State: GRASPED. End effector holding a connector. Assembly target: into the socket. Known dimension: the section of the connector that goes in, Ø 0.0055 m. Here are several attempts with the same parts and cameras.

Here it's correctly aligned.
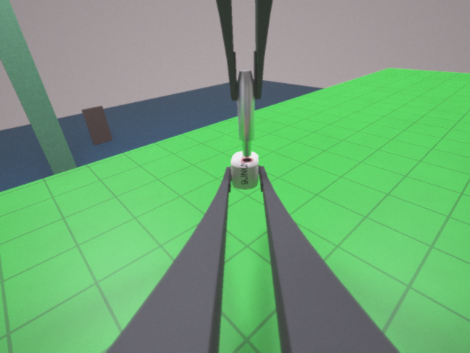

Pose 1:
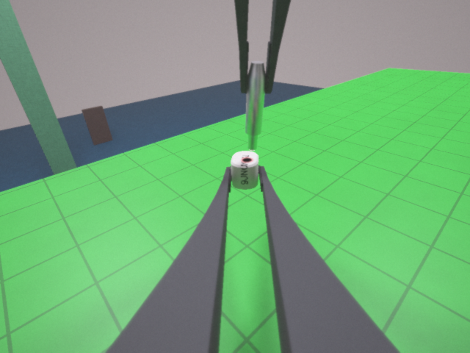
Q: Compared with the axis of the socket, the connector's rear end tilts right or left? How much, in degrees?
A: 4 degrees right

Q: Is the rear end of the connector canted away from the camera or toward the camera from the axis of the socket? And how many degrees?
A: 6 degrees toward

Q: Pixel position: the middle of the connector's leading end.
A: [252, 149]

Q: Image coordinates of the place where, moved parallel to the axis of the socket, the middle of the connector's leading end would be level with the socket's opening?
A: [252, 159]

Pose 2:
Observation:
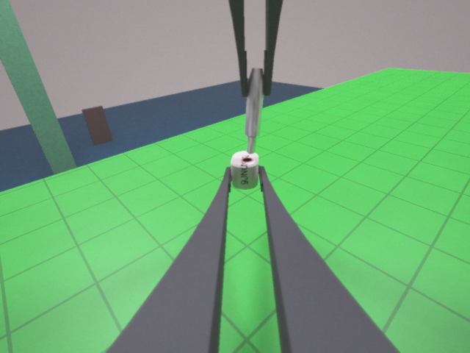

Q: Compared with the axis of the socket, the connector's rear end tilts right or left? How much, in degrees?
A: 5 degrees right

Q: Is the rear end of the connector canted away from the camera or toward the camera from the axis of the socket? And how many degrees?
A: 10 degrees away

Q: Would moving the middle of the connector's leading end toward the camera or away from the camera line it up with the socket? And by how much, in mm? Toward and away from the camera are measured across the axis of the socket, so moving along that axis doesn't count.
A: 3.0 mm toward

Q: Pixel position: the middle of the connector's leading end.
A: [250, 153]

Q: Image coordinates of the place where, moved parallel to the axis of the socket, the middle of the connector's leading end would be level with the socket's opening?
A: [250, 157]

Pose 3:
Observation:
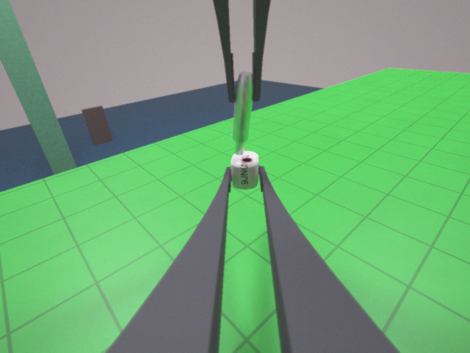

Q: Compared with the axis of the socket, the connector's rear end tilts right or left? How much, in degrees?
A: 6 degrees right

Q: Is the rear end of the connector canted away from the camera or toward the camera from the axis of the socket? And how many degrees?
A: 11 degrees toward

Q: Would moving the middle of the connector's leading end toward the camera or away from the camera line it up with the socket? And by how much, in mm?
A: 2.6 mm toward

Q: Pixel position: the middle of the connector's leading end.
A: [239, 153]

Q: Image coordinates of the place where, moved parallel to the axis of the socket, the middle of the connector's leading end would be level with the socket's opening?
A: [239, 158]

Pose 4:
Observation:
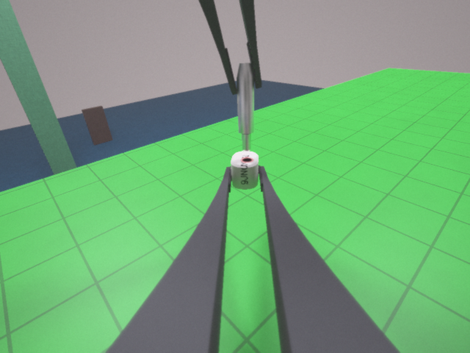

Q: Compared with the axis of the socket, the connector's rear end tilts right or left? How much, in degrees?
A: 0 degrees

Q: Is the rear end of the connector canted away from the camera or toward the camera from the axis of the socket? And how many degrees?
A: 6 degrees away

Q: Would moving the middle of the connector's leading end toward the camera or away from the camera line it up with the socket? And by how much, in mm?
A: 1.5 mm toward

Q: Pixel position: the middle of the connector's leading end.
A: [246, 150]

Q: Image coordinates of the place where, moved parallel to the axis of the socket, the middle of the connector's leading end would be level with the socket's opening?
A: [246, 158]

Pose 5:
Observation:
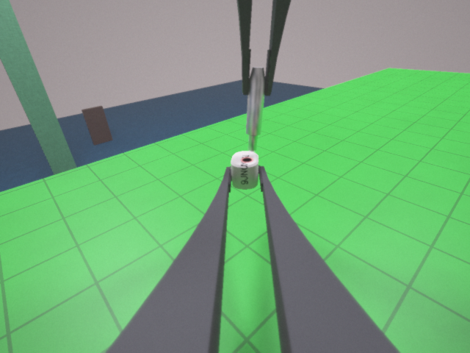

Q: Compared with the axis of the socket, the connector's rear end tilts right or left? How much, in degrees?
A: 4 degrees right

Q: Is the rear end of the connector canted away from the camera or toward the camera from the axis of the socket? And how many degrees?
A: 3 degrees away

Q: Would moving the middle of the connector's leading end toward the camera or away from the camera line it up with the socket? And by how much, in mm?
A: 6.9 mm toward

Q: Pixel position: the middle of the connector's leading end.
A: [252, 150]

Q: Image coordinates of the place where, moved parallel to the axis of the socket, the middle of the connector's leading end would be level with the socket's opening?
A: [252, 155]

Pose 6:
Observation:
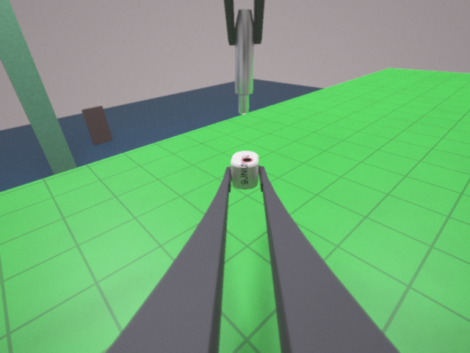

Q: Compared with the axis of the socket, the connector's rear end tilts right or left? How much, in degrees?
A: 2 degrees right

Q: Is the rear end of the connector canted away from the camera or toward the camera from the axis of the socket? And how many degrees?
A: 0 degrees

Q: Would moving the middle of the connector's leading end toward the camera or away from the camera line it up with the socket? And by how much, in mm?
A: 0.3 mm away

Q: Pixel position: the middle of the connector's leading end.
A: [243, 113]

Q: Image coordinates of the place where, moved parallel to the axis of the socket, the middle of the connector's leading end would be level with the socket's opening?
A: [244, 160]

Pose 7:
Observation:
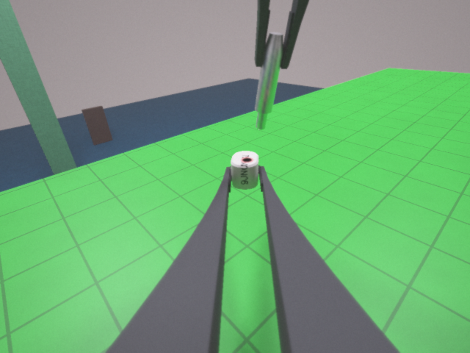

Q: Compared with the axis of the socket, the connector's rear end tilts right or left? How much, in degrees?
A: 8 degrees right

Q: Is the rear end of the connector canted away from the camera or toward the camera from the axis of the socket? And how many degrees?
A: 9 degrees toward

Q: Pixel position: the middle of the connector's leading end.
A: [260, 128]

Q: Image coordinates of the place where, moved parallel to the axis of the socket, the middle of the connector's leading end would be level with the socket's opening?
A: [259, 159]
